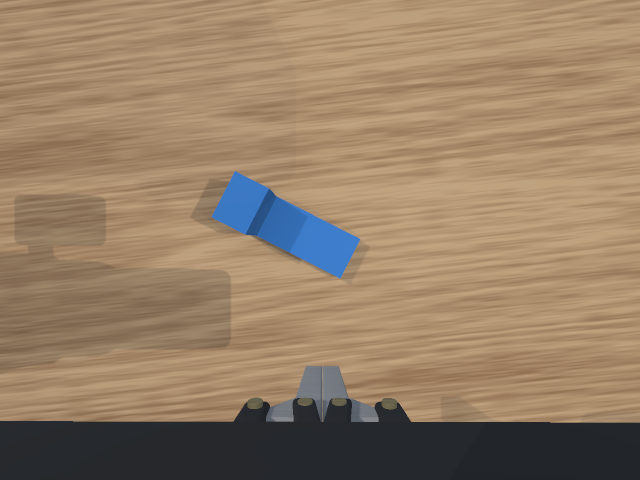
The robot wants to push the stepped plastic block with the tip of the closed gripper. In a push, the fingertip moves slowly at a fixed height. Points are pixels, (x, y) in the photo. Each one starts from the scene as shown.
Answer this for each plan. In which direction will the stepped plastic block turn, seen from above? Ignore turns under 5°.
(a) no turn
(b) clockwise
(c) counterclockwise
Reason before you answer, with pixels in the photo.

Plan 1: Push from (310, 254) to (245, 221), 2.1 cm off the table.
Center of mass: (276, 220)
Looking along the push, its line passes 1.1 cm left of the center of mass.
Pushing on the left turns it clockwise.
Answer: b

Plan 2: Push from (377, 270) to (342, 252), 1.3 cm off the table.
Center of mass: (276, 220)
Looking along the push, its line passes 0.2 cm right of the center of mass.
That leaves almost no lever to turn it.
Answer: a

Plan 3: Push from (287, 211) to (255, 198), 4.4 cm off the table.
Center of mass: (276, 220)
Looking along the push, its line passes 1.0 cm right of the center of mass.
Pushing on the right turns it counterclockwise.
Answer: c

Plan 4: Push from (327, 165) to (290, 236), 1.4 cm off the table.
Center of mass: (276, 220)
Looking along the push, its line passes 1.6 cm left of the center of mass.
Pushing on the left turns it clockwise.
Answer: b

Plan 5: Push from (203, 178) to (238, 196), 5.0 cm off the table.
Center of mass: (276, 220)
Looking along the push, its line passes 0.4 cm left of the center of mass.
That leaves almost no lever to turn it.
Answer: a

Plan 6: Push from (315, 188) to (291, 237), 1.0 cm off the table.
Center of mass: (276, 220)
Looking along the push, its line passes 1.6 cm left of the center of mass.
Pushing on the left turns it clockwise.
Answer: b

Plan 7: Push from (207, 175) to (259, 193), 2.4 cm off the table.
Center of mass: (276, 220)
Looking along the push, its line passes 1.6 cm left of the center of mass.
Pushing on the left turns it clockwise.
Answer: b

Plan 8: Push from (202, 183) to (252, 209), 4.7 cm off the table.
Center of mass: (276, 220)
The line of the push goes through the center of mass.
That leaves almost no lever to turn it.
Answer: a
